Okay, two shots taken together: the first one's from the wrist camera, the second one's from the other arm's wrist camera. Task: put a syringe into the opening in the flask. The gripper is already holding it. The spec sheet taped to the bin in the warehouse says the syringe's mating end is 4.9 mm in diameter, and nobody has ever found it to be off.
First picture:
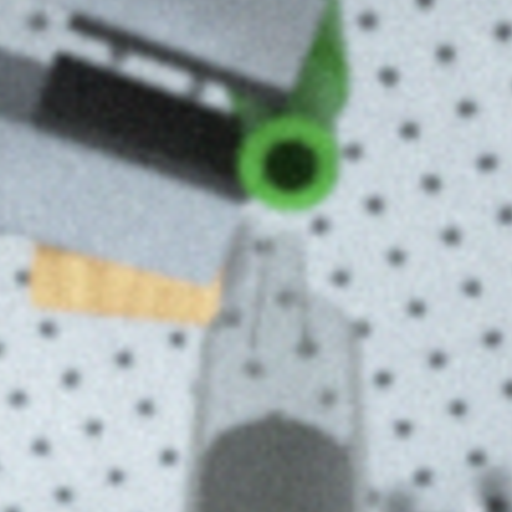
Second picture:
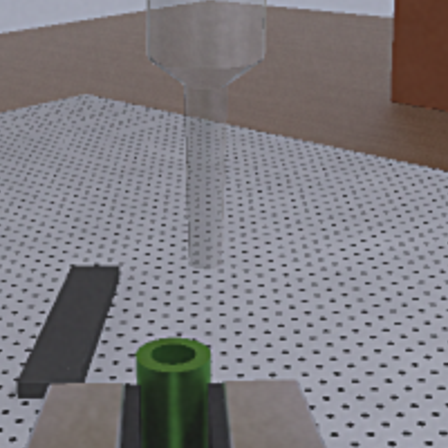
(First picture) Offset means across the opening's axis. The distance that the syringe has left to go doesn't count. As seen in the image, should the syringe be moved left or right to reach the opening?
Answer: Right

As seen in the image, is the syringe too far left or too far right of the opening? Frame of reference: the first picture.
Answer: Too far left

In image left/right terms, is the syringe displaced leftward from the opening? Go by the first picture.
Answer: Yes

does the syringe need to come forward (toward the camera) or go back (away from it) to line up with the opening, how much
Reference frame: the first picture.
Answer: forward, 4 mm
